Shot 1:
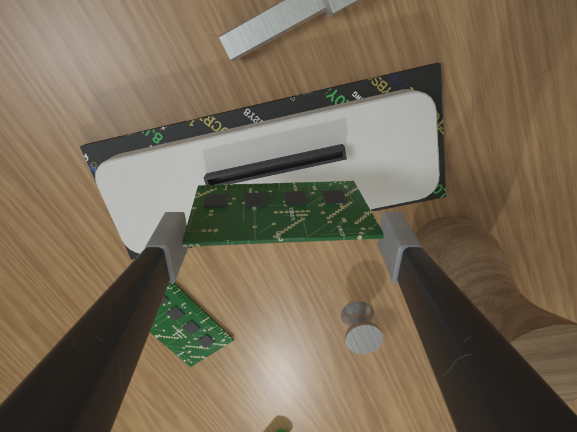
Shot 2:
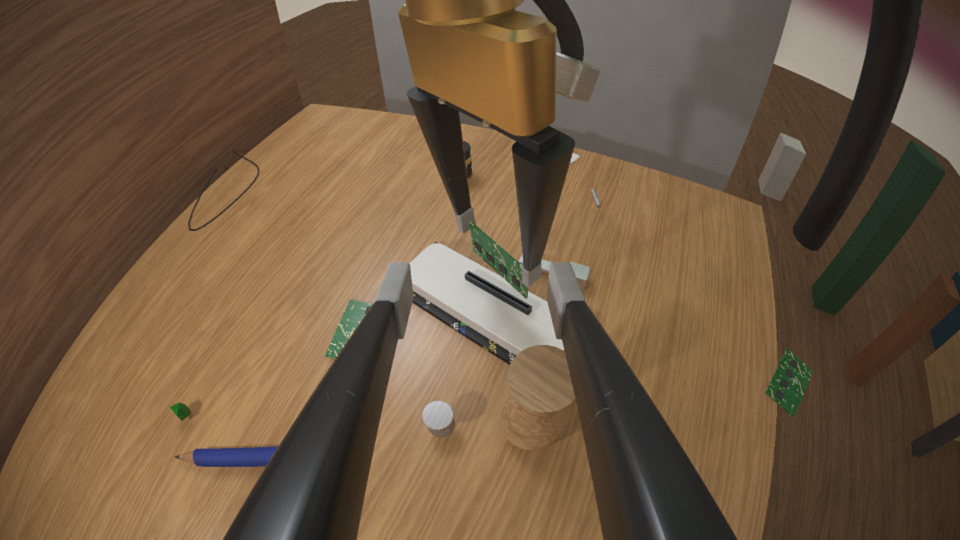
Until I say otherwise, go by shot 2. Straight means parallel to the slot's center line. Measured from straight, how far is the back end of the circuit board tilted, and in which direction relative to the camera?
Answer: 8.3°, toward the camera
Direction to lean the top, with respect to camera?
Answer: Away from the camera.
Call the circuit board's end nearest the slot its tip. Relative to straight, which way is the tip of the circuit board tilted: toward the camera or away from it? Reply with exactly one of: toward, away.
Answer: away
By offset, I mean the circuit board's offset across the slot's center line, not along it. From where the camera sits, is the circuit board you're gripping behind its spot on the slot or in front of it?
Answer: In front
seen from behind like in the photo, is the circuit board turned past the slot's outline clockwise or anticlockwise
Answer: clockwise
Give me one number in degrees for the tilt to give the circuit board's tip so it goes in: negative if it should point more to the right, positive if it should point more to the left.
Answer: +2.1°
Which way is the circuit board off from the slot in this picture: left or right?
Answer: right
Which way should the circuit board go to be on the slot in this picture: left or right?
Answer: left
